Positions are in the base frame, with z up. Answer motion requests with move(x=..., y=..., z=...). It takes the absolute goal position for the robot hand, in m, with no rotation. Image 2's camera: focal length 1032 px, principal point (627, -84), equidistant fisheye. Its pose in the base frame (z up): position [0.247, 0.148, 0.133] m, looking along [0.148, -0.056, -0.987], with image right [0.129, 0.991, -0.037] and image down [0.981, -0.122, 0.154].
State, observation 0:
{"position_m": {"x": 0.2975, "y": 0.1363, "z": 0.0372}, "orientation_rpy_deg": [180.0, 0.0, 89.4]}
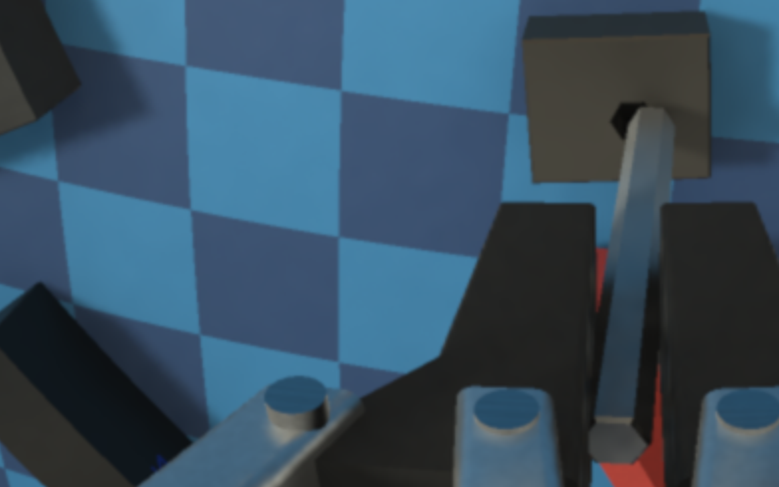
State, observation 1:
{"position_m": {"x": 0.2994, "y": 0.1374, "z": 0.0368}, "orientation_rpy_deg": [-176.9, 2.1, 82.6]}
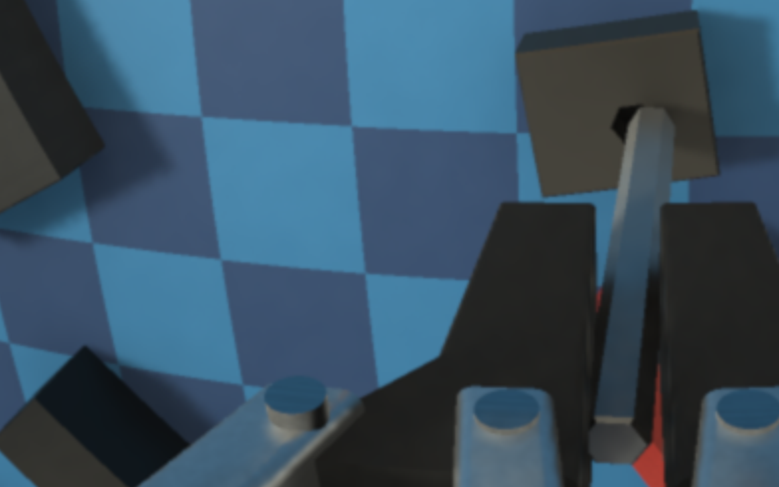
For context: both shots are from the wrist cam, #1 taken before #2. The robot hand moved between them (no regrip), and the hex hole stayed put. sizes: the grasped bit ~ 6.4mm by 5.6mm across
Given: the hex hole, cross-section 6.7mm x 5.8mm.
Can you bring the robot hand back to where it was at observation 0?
move(x=0.2975, y=0.1363, z=0.0372)
